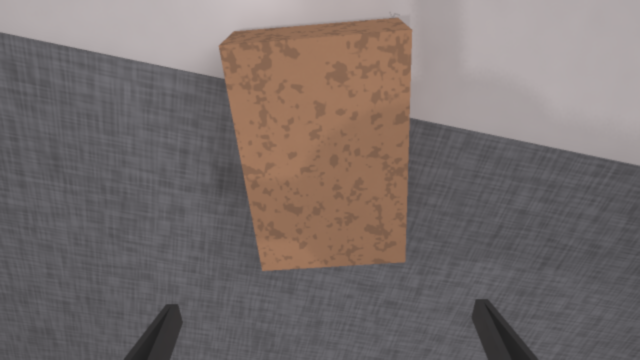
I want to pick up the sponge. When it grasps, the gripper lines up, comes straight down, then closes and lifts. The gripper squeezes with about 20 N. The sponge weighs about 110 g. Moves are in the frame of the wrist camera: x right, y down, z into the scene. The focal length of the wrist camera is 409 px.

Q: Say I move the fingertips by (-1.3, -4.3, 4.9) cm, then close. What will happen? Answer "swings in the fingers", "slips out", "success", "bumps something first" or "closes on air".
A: bumps something first

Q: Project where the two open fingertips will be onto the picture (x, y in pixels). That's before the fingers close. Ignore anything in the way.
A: (190, 157) and (390, 153)
